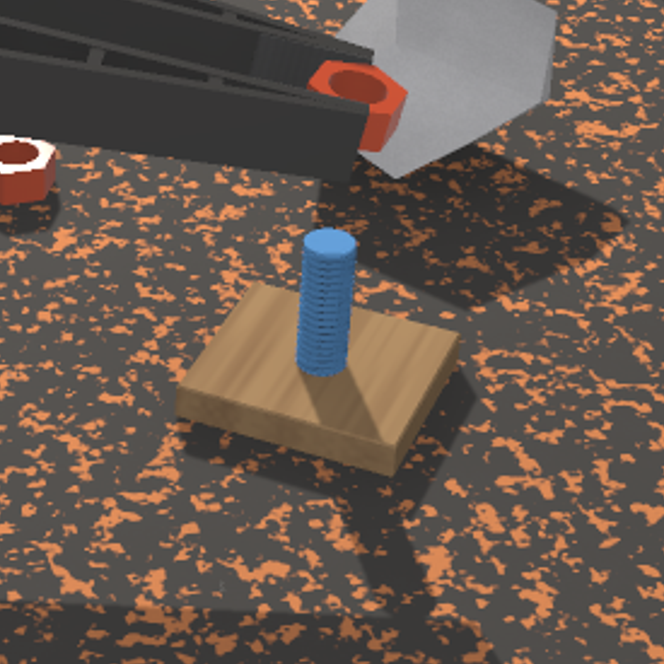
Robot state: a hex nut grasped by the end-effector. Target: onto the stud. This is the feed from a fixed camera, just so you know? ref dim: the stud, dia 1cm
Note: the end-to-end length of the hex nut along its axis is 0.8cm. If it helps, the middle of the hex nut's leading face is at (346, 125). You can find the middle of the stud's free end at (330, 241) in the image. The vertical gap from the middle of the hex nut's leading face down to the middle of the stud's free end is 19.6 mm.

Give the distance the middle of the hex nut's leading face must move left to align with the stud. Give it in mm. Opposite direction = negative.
1.4
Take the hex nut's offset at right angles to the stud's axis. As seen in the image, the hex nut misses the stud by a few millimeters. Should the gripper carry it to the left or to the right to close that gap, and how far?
To the left, 1.4 mm
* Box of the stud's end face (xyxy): [303, 227, 356, 255]
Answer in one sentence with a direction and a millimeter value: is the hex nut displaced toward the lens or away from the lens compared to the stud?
It is displaced 8.8 mm away from the lens.
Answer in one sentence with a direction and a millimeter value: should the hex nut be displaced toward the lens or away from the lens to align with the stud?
It should be displaced 8.8 mm toward the lens.
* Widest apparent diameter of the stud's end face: 53 px
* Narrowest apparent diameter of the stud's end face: 28 px
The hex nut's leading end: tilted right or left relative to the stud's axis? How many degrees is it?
10.1° left
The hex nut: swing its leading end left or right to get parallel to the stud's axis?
Right
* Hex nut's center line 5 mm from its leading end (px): (353, 103)
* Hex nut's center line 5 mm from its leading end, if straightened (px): (348, 101)
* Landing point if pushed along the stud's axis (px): (339, 216)
